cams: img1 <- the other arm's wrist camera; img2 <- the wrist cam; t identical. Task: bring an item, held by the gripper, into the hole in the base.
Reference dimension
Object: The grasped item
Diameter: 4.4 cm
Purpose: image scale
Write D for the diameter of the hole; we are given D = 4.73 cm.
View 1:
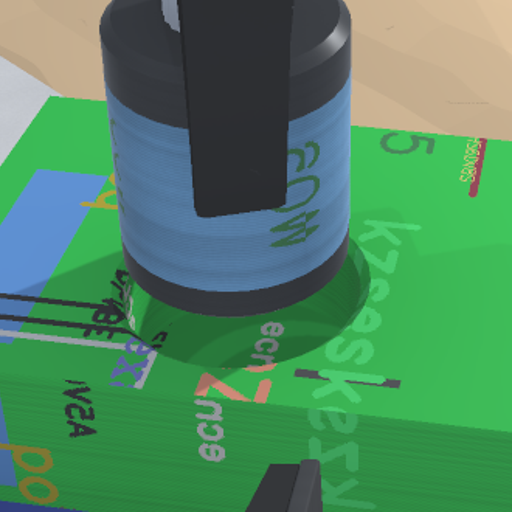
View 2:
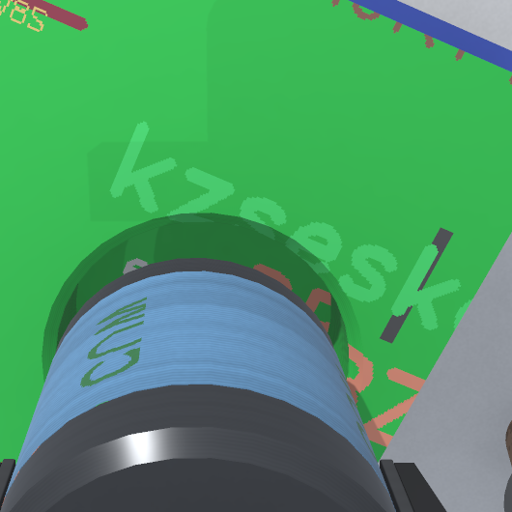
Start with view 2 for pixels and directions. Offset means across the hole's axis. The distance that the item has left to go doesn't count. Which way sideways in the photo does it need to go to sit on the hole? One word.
right
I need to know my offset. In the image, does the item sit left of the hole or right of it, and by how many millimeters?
Left of it, 0.8 mm
